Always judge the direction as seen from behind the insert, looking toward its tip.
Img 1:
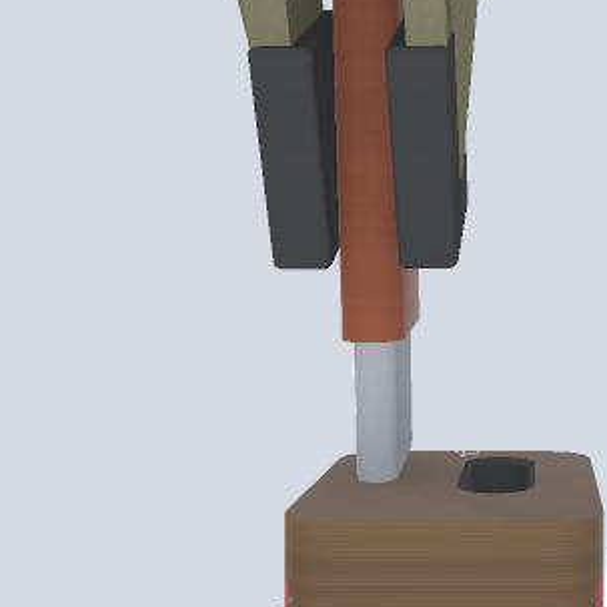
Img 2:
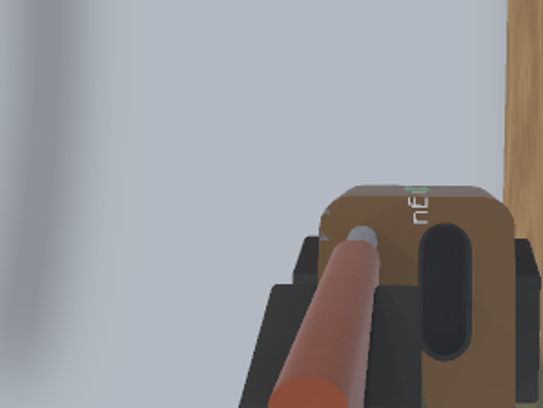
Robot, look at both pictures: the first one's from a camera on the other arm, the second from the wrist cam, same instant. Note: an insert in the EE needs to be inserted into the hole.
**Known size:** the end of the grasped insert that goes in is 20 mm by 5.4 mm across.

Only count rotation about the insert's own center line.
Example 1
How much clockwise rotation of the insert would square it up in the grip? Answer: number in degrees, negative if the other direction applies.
0.0
